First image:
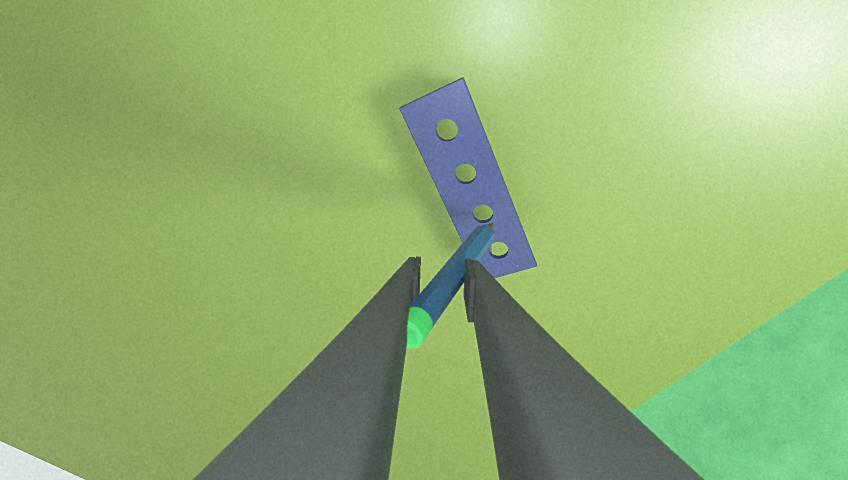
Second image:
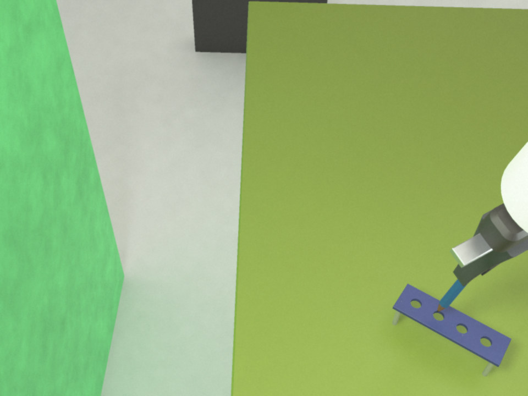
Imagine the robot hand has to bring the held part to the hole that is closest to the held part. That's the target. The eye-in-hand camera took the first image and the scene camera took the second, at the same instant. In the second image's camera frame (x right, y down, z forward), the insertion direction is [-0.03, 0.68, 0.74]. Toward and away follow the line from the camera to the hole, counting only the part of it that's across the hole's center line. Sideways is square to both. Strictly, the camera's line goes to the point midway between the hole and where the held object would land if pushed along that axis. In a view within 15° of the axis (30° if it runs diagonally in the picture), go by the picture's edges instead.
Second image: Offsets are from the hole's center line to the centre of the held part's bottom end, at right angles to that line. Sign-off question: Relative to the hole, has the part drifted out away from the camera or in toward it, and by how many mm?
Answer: In toward the camera, 4 mm
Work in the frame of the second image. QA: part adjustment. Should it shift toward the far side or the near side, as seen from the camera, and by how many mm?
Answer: Far side, 4 mm
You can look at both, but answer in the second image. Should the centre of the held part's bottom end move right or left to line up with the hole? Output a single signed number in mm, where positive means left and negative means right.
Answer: -3
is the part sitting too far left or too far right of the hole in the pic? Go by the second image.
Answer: too far left
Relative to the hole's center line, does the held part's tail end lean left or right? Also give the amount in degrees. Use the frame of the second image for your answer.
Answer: Right, 11°
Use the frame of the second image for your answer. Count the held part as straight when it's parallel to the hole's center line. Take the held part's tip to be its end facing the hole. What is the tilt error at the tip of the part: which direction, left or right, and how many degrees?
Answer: Left, 11°
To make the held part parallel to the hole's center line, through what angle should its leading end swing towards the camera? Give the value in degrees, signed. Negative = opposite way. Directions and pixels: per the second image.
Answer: -11
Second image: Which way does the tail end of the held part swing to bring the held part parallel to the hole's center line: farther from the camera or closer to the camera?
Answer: Closer
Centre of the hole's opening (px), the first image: (482, 214)
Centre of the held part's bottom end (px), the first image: (492, 223)
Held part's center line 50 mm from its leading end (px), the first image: (456, 270)
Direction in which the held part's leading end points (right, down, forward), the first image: [0.41, -0.38, 0.83]
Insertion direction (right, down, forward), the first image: [0.16, -0.48, 0.86]
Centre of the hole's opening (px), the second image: (438, 315)
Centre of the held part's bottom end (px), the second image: (437, 312)
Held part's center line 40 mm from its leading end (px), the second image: (459, 285)
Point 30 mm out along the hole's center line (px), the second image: (446, 297)
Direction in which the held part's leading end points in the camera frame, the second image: [-0.28, 0.70, 0.66]
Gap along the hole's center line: 10 mm
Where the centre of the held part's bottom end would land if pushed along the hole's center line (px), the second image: (434, 317)
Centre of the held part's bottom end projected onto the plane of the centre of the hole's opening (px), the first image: (492, 214)
